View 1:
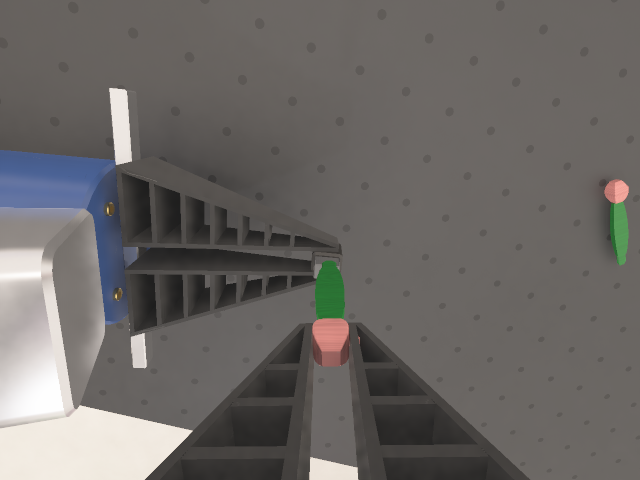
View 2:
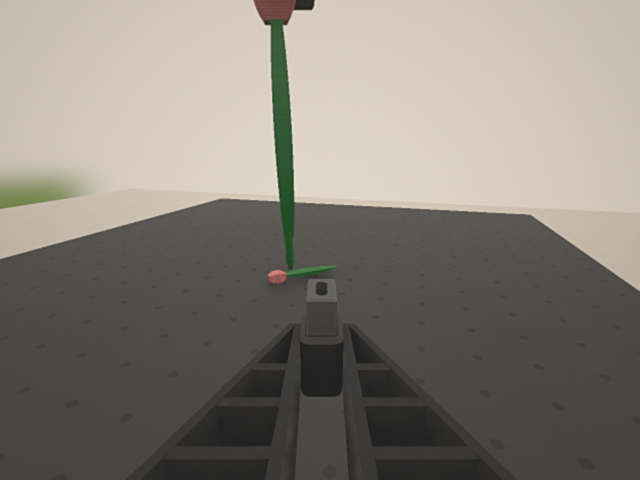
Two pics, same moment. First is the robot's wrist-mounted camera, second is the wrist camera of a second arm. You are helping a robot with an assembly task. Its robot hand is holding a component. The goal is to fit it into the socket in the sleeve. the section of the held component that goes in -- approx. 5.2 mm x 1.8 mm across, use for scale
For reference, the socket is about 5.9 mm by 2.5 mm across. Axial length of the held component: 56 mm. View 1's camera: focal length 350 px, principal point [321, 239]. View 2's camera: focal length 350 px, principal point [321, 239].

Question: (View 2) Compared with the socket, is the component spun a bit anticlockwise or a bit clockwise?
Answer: anticlockwise

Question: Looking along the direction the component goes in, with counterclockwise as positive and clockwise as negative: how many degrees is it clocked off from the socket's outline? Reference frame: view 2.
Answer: 7.2°

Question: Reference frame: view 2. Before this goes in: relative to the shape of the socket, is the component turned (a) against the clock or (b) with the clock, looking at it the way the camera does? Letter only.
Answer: a

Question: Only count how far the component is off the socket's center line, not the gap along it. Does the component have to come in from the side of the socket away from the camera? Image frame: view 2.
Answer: Yes

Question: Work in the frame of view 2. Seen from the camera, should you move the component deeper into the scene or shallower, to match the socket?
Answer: Shallower

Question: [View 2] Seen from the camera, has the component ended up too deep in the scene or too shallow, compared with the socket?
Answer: Too deep

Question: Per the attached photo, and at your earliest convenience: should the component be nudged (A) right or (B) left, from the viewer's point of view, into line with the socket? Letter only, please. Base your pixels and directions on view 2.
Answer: A
